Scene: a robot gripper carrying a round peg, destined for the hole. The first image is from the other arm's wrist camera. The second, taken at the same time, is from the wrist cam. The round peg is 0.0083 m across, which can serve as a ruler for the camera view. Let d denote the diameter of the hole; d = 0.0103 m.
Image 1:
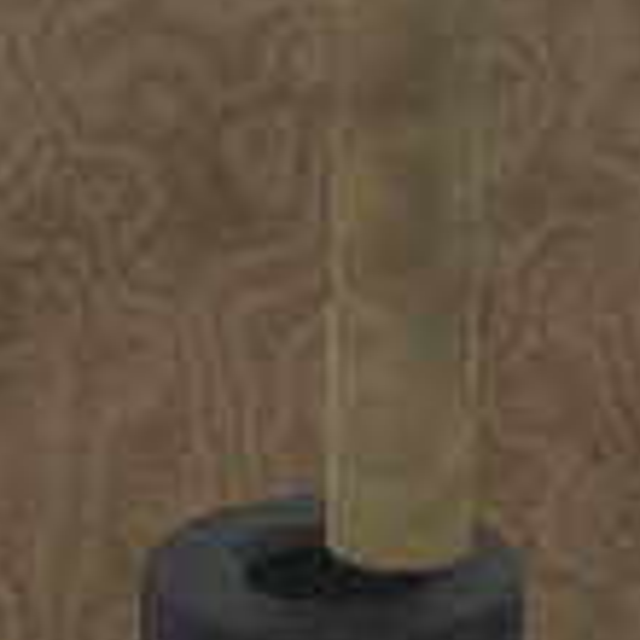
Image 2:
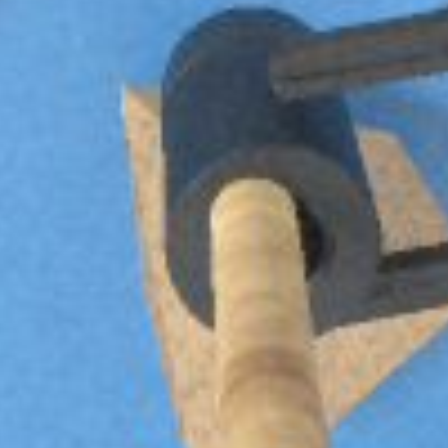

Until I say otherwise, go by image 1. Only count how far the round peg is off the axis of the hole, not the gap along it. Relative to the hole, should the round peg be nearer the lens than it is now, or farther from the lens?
Nearer
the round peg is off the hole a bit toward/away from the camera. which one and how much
away, 1.8 mm
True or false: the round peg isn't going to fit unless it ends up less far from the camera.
True
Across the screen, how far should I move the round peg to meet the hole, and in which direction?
3.7 mm to the left
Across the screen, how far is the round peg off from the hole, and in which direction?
3.7 mm to the right
